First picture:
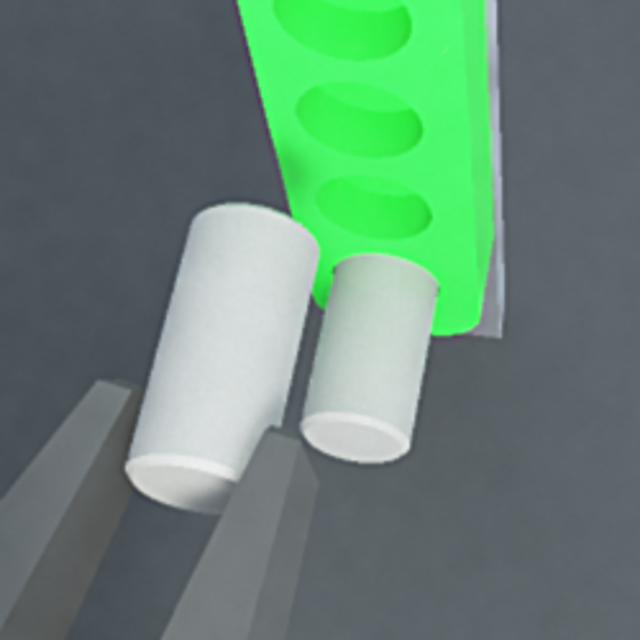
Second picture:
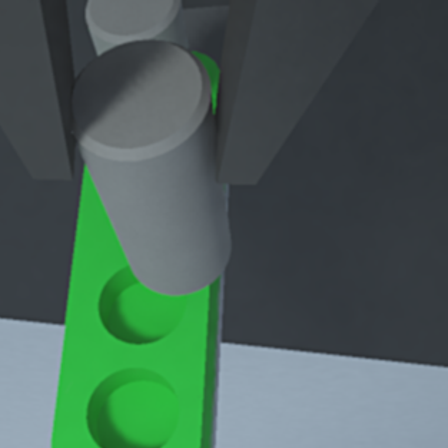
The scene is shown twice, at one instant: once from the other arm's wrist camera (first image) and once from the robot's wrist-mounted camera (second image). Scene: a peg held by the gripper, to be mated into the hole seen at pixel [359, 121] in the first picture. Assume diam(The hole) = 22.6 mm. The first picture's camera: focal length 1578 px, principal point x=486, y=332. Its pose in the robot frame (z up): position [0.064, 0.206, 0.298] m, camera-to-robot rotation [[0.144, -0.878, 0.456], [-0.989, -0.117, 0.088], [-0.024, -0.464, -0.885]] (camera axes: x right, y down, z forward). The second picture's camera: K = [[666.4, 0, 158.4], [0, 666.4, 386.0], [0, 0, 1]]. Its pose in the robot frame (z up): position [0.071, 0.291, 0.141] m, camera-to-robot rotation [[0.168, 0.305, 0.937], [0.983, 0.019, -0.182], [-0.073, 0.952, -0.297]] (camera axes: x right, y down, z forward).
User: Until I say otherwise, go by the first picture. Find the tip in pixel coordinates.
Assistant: x=257, y=234

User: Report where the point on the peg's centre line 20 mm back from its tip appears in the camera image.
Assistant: x=231, y=339

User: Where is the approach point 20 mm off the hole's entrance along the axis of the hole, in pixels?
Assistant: x=338, y=218

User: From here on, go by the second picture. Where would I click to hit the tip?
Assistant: x=180, y=250

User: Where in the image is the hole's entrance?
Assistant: x=141, y=302

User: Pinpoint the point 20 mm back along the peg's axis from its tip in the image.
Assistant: x=164, y=196

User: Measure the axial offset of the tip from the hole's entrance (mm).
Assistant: 24.8

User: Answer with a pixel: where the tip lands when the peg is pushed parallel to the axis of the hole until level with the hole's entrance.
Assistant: x=193, y=300

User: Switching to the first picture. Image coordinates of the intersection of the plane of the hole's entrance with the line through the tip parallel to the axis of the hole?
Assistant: x=286, y=114

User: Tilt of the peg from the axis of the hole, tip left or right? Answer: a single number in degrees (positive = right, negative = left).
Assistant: 0

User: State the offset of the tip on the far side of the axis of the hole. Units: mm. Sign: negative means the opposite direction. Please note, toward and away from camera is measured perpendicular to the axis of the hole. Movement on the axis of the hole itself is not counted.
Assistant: 3.6

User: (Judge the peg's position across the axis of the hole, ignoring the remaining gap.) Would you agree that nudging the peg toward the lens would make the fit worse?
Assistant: No

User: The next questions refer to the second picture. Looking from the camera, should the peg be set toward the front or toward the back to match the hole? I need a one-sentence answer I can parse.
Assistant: It should be set toward the back.

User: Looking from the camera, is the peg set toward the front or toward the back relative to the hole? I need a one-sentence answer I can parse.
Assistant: It is set toward the front.
